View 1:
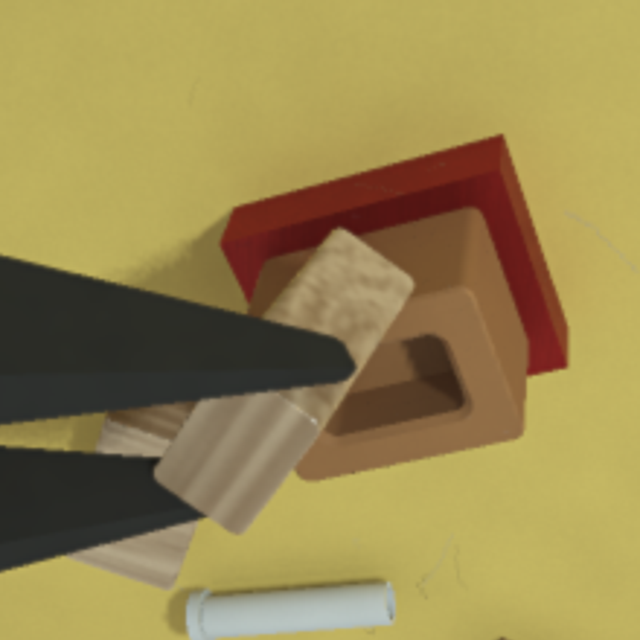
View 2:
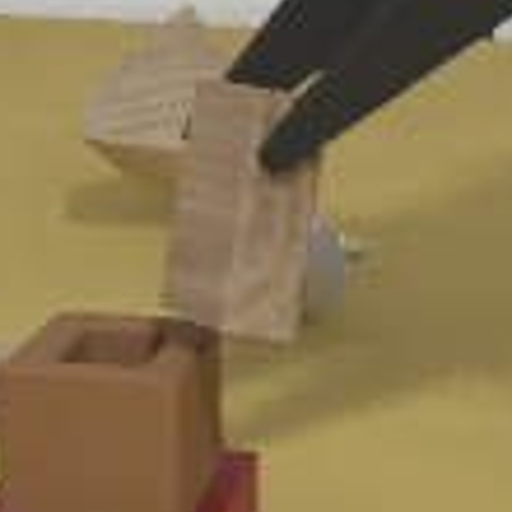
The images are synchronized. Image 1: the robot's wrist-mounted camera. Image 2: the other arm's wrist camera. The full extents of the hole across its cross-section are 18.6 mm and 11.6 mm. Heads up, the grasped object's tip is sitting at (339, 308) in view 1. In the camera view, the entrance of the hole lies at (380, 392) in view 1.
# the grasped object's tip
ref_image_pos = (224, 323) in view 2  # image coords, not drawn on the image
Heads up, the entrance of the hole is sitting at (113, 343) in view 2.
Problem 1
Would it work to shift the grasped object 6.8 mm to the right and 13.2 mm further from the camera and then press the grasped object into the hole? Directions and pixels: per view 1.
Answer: No. Swing the grasped object's back end 12.3 degrees to the right and 2.3 degrees further from the camera, pivoting on its tip. Roll it 39.7 degrees clockwise, as seen from its back end. Then make that move, and slide it straight in.
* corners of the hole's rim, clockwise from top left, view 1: (292, 370), (438, 336), (468, 412), (326, 443)
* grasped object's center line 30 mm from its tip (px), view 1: (233, 453)
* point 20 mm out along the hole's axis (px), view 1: (359, 501)
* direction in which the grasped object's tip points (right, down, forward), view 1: [0.29, -0.50, 0.81]
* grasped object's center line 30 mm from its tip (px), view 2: (263, 88)
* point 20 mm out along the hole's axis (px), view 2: (112, 188)
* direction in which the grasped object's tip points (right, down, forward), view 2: [-0.18, 0.97, -0.13]
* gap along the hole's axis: 3.7 mm
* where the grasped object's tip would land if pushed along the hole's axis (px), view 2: (225, 352)
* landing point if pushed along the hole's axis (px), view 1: (343, 290)
